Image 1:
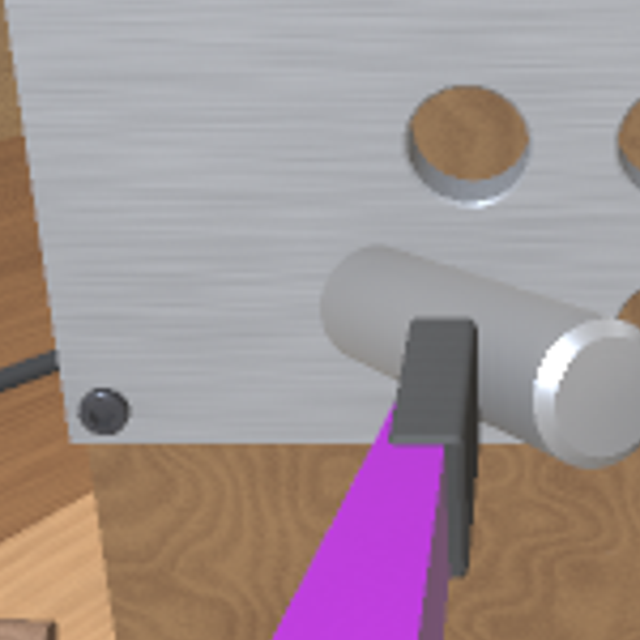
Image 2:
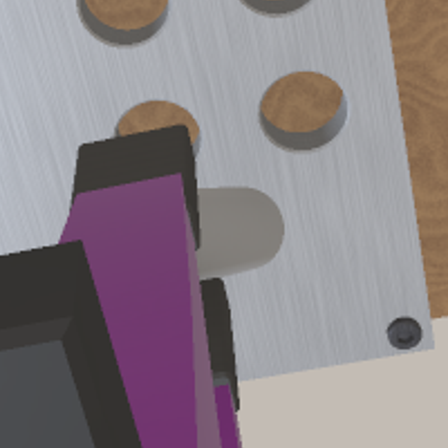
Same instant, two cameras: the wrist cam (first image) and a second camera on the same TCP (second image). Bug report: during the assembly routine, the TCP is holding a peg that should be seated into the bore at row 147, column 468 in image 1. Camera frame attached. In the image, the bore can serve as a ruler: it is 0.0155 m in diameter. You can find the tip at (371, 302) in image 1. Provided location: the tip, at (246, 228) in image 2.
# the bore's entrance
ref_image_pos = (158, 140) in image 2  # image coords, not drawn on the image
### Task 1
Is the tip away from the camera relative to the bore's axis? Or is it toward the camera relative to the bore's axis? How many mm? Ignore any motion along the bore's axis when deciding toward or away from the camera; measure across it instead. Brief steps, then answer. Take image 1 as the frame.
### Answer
Image 1: tip at (371, 302), bore at (468, 147)
Image 2: tip at (246, 228), bore at (158, 140)
Let g be the gap along the axis, d the offset away from image 1's camera, and s the offset to the right in image 1
s ≈ -7.8 mm
In image 1 it looks 20.2 mm out along the axis: 0.35 g + 0.93 d + 0.05 s = 20.2
In image 2 it looks 14.3 mm out along the axis: 0.43 g - 0.03 d - 0.9 s = 14.3
Solving: g = 18.0 mm, d = 15.4 mm
=> away, 15.4 mm

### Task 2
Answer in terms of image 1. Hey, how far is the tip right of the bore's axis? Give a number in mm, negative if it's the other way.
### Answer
-7.8

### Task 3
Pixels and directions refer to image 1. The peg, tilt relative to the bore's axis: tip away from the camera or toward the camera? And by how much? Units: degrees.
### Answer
away, 22°

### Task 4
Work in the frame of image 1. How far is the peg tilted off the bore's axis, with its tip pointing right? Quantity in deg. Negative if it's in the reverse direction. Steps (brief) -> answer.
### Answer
Tip at (371, 302)
50 mm back along its center line: (581, 386)
If it were straight, that would be at (312, 539)
The difference has a component of 233.1 px right
At about 10.77 px/mm, that's 233.1 / 10.77 = 21.6 mm
Its tail end leans asin(21.6 / 50) = 26° that way, so its tip points left
=> -26

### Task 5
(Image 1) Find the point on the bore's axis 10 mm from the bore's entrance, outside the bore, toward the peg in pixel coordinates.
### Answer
(463, 176)

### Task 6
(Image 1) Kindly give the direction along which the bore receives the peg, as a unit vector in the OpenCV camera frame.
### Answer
[0.00, -0.42, 0.91]

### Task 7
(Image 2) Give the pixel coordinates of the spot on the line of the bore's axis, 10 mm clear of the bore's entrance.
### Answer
(157, 165)

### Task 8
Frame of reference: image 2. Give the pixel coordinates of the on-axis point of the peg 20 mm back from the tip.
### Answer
(209, 233)

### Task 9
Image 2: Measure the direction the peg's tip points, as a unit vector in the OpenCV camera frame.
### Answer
[0.35, 0.02, 0.94]

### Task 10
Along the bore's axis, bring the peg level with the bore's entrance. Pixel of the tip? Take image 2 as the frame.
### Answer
(241, 179)

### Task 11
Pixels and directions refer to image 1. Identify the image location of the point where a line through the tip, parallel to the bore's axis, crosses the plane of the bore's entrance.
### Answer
(386, 242)

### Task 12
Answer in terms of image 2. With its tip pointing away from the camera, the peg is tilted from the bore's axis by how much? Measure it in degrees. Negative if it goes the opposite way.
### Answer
28

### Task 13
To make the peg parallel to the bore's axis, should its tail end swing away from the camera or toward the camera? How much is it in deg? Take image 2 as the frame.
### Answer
away, 28°
